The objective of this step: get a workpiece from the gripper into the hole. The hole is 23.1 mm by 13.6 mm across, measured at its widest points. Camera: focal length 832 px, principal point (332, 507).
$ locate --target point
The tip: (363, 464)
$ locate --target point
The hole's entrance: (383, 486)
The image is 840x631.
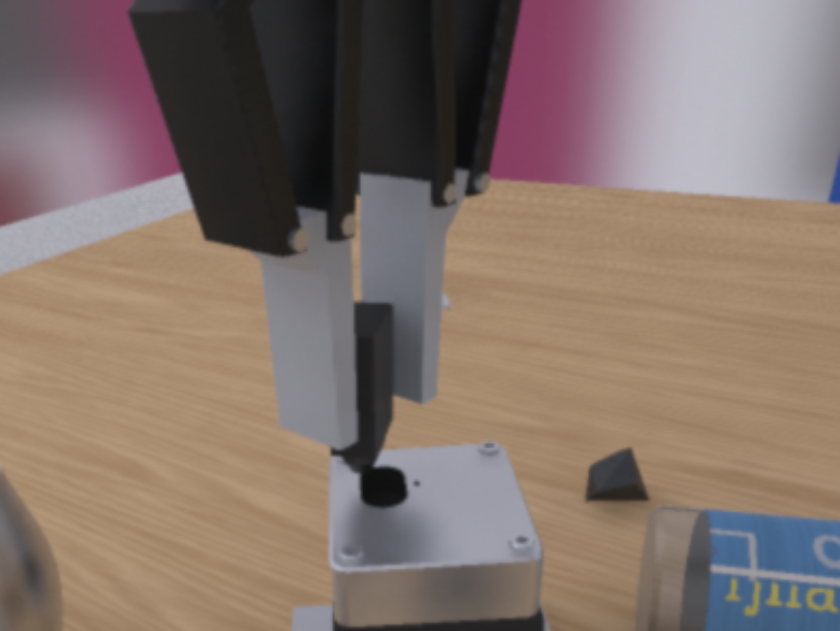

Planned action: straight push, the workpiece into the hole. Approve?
Not yet. Turn the workpiece 15° counterclockwise, as seen from its back end. Shift the workpiece 5 mm right and 2 mm toward the camera. Then push it straight in.
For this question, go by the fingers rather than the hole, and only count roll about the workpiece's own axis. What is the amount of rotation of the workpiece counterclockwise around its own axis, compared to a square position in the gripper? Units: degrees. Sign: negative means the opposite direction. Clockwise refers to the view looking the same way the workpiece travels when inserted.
+28
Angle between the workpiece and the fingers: 0°
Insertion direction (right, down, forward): [0.07, 0.84, 0.54]
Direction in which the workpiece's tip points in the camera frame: [0.04, 0.85, 0.53]
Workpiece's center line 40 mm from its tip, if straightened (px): (356, 331)
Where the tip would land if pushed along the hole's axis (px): (364, 482)
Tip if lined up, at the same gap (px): (382, 467)
